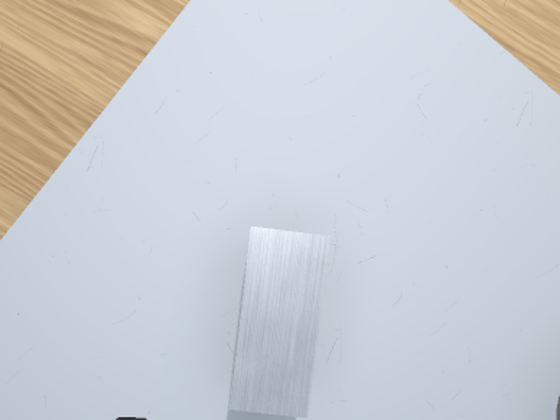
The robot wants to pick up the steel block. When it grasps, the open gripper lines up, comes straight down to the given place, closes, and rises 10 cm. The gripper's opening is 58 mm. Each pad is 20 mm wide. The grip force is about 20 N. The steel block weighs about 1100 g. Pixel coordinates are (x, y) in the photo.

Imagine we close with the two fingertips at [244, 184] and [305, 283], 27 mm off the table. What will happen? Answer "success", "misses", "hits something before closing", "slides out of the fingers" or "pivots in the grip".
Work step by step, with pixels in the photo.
Way in: a finger hits the steel block at [292, 298].
Answer: hits something before closing
